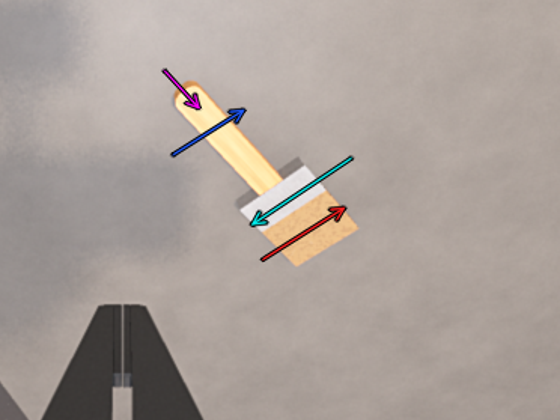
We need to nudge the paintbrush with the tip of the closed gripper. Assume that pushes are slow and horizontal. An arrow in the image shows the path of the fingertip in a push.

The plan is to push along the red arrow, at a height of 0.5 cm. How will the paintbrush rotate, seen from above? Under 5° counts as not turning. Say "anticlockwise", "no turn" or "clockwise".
anticlockwise

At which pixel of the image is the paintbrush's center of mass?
(273, 188)

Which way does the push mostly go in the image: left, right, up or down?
right
